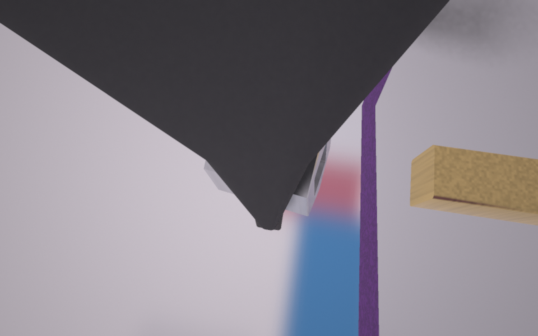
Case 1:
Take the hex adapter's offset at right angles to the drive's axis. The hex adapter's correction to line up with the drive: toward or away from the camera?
Toward
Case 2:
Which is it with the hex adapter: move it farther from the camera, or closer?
Move it closer to the camera, 15.1 mm.
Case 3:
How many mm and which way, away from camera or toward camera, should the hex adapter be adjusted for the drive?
15.1 mm toward the camera.
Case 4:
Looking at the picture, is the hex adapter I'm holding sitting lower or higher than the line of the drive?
lower
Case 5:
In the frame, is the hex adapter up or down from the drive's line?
It's down from the line in the frame.
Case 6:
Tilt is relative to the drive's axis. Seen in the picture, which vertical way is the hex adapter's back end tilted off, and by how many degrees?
Up, 6°
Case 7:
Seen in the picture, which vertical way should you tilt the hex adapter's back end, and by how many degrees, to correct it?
Down, 6°
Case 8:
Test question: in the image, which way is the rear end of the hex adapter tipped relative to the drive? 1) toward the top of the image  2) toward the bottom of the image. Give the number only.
1
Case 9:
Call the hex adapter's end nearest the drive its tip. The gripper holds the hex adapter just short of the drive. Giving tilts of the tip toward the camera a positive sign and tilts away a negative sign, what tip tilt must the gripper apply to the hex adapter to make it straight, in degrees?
-11°
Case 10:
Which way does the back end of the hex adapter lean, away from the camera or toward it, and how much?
Away from the camera, 11 degrees.
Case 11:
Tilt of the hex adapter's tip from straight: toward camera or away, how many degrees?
Toward, 11°
